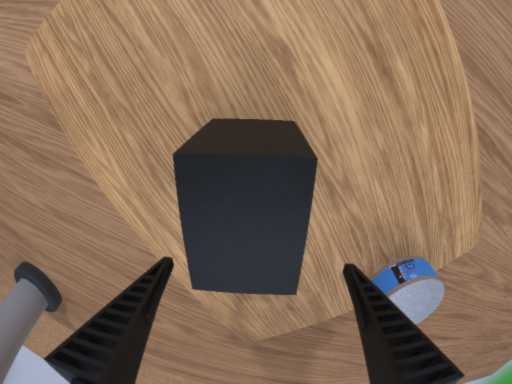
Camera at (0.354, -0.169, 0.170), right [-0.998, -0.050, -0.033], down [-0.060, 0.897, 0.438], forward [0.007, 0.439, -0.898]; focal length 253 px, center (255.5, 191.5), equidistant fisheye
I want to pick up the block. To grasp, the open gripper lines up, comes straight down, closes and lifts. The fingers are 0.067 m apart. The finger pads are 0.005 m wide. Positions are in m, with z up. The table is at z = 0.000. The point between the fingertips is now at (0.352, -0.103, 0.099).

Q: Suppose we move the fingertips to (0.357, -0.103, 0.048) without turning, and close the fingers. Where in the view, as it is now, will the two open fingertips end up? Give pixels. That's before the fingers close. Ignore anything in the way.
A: (192, 200) and (312, 204)

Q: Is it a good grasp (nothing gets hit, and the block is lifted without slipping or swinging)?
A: Yes.

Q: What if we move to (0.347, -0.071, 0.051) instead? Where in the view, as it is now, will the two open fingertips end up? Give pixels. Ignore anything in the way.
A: (212, 249) and (321, 253)

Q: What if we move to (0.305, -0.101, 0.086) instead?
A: (291, 252) and (422, 248)
